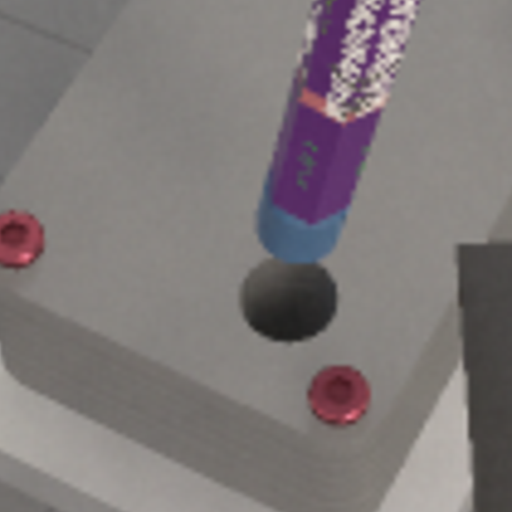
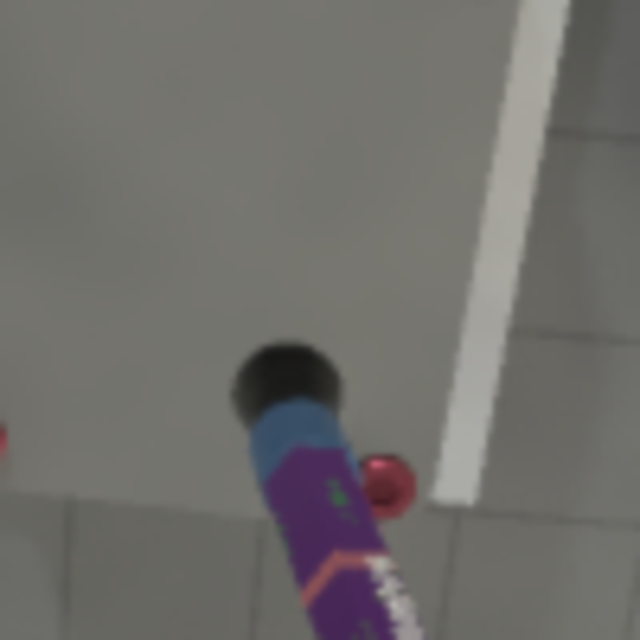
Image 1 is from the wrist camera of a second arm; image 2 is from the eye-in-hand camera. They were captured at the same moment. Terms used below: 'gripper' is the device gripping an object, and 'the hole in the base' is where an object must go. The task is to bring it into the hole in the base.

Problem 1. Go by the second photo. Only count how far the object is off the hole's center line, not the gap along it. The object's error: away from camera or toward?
Toward the camera.
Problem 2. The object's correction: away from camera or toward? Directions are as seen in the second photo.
Away from the camera.
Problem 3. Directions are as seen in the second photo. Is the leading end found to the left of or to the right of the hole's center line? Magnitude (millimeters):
0.6 mm right
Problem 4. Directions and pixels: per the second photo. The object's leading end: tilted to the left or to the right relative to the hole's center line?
left
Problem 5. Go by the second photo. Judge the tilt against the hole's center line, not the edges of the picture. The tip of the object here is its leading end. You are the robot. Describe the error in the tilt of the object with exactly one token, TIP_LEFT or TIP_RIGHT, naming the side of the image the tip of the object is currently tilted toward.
TIP_LEFT
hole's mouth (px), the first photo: [288, 298]
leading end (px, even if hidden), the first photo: [296, 229]
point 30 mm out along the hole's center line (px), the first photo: [286, 163]
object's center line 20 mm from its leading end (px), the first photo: [323, 141]
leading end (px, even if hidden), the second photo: [294, 442]
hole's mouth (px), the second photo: [287, 394]
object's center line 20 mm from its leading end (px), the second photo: [330, 534]
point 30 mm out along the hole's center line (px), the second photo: [290, 528]
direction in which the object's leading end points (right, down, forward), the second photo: [-0.16, -0.53, 0.83]
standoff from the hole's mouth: 14.4 mm
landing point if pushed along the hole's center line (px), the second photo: [293, 382]
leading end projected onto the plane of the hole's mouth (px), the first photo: [297, 290]
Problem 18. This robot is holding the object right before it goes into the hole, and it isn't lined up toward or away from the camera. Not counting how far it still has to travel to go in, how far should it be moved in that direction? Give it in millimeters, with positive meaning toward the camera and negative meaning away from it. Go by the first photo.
+1.0 mm
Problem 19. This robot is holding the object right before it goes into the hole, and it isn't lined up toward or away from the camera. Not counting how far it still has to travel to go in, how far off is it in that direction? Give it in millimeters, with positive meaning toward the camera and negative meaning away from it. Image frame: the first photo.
-1.0 mm
